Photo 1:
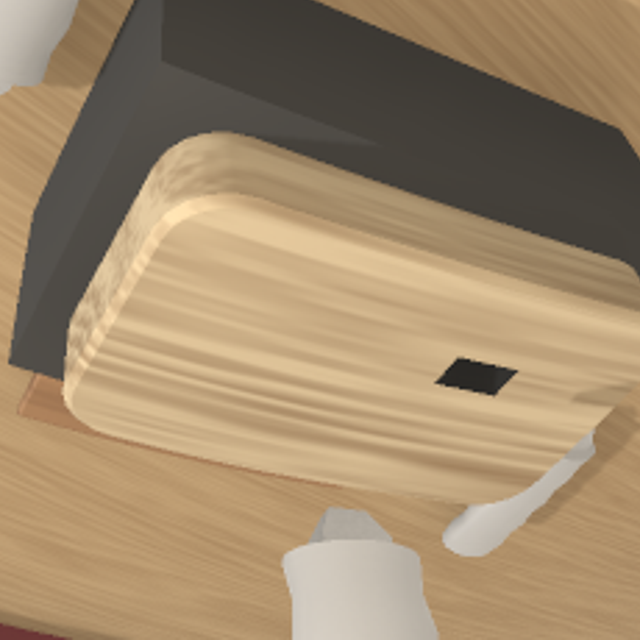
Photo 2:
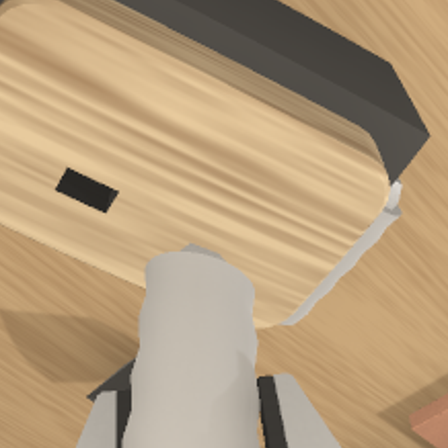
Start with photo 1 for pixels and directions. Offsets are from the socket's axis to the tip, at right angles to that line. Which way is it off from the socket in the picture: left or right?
Left

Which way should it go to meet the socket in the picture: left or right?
Right

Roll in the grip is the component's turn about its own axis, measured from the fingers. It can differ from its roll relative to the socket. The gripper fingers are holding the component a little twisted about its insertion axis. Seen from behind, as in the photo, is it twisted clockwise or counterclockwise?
Clockwise

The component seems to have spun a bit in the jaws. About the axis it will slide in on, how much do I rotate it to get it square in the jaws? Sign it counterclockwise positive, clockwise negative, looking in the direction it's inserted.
30°

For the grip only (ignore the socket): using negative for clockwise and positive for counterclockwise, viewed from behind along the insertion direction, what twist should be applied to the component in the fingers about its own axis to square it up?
30°
